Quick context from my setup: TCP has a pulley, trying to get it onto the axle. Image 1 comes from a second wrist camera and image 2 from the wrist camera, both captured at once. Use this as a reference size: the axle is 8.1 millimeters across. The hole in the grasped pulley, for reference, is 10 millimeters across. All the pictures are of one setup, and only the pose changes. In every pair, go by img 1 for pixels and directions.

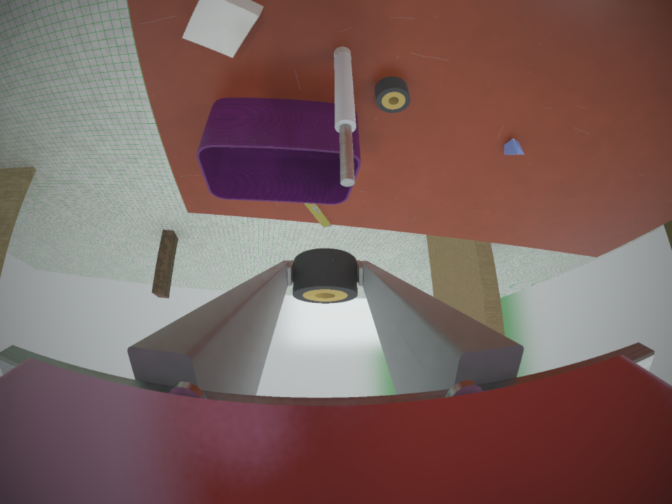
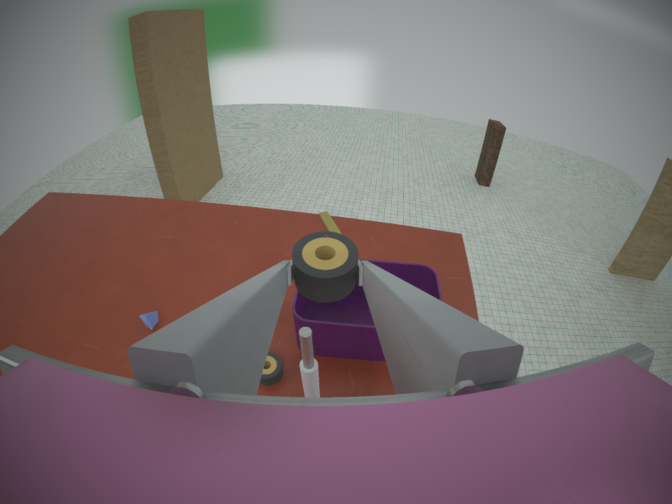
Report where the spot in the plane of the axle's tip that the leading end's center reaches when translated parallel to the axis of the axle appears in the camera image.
[325, 184]
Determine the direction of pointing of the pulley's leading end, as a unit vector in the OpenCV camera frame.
[-0.01, -0.91, 0.40]
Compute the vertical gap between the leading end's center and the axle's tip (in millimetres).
46.2 mm

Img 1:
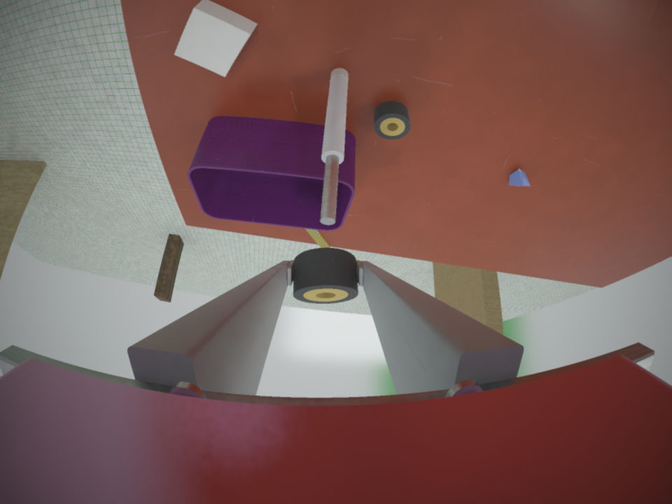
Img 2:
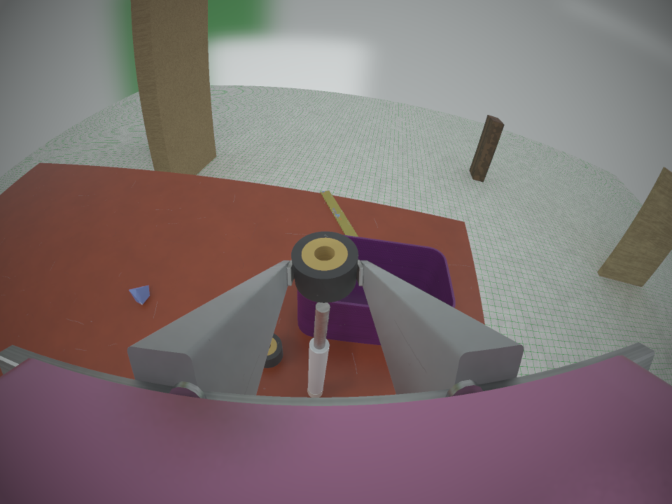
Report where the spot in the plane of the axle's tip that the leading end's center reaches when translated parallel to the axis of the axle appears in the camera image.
[327, 223]
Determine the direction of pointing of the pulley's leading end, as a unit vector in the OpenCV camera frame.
[-0.04, -0.91, 0.42]
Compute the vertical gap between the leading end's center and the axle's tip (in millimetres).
21.6 mm

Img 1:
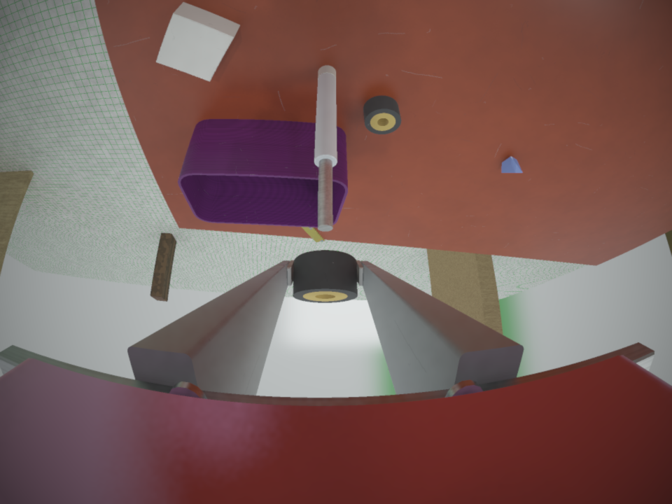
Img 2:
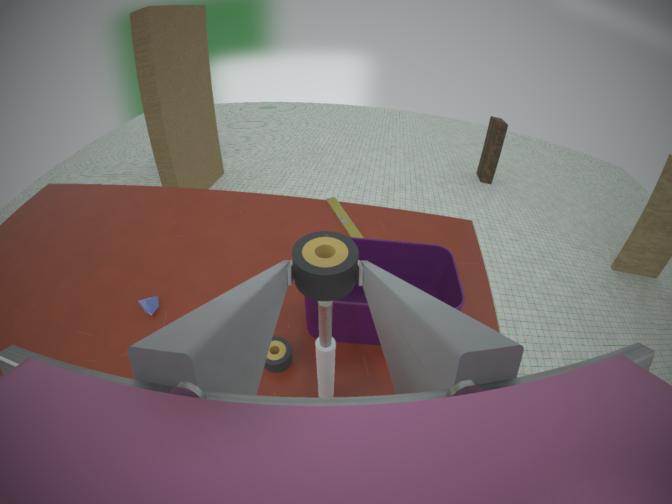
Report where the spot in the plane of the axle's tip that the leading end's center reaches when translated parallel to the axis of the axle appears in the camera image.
[325, 228]
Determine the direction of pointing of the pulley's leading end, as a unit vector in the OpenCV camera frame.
[-0.02, -0.93, 0.36]
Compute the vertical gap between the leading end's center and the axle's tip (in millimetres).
18.4 mm
